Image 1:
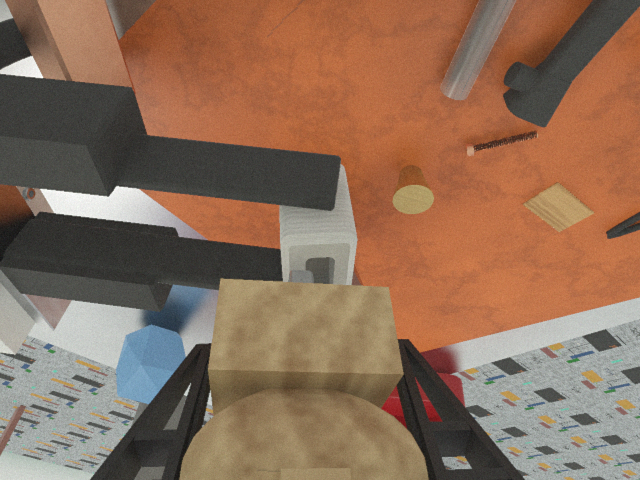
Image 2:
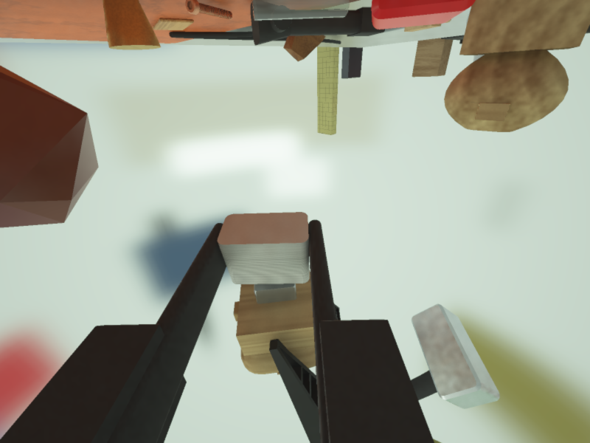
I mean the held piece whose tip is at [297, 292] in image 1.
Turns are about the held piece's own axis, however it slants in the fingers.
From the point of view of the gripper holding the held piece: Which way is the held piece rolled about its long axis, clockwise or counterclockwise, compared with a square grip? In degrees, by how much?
6.7° clockwise
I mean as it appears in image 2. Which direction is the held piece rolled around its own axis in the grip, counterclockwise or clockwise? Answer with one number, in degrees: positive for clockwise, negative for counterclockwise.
-6.7
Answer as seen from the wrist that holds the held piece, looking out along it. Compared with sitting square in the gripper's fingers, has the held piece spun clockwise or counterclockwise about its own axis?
clockwise
